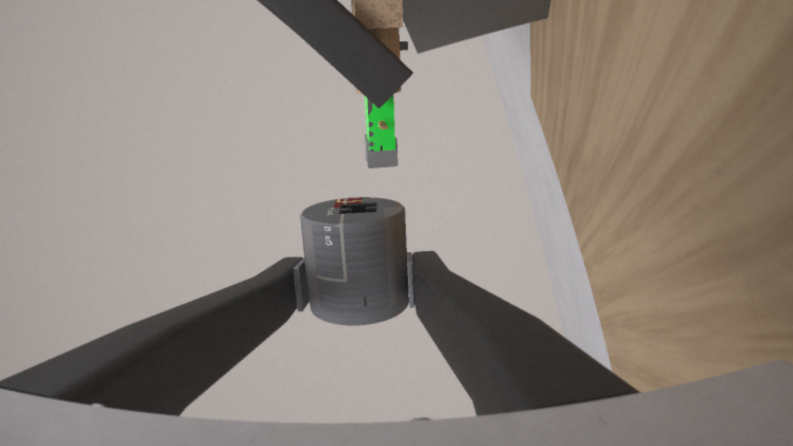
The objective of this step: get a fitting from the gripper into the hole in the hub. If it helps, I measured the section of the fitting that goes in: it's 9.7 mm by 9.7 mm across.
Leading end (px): x=381, y=163
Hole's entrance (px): x=358, y=208
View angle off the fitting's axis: 73.4°
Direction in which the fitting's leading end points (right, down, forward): [0.03, 0.94, 0.33]
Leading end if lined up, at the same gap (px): x=356, y=170
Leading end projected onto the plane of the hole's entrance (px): x=383, y=198
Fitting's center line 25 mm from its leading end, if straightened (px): x=378, y=87
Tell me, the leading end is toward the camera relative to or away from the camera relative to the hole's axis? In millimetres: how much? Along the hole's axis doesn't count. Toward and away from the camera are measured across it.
10.8 mm away
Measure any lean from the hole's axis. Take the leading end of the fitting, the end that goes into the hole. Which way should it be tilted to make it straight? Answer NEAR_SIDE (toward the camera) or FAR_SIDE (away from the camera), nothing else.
NEAR_SIDE
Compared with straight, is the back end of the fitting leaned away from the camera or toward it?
Toward the camera
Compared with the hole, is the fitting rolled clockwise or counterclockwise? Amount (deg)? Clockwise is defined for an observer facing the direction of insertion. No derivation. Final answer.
4.1° counterclockwise
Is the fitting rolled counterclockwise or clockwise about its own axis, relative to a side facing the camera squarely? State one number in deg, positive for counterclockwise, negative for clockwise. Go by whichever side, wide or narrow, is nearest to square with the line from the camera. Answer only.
5.1
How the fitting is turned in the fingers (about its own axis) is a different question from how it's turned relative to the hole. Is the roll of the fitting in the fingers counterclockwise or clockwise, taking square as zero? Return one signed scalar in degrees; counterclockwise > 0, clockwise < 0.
0.0
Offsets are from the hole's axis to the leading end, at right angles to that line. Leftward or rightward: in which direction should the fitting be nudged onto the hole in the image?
Leftward
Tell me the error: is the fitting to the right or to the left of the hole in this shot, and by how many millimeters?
To the right, 8.2 millimeters
